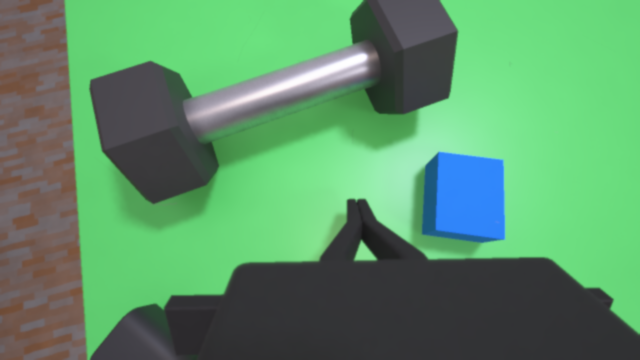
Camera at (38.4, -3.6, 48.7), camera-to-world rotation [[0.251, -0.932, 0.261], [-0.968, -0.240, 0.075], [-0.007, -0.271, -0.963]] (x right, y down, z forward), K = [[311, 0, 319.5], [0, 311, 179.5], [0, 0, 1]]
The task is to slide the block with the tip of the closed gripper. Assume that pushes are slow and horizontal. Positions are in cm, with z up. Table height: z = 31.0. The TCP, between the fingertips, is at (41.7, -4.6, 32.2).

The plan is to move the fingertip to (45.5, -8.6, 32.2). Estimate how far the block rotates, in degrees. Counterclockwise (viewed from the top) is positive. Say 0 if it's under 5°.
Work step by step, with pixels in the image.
The push goes from (356, 209) to (441, 162).
In the image, it goes mostly right.
The center of mass is at (461, 198).
The push's line passes above the center of mass.
Pushing right, above the center of mass, turns it clockwise.
Answer: -21

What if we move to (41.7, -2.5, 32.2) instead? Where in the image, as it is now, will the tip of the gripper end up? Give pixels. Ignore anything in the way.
(317, 199)

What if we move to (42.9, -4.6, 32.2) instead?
(360, 189)

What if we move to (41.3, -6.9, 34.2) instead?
(406, 222)

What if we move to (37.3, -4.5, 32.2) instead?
(334, 295)
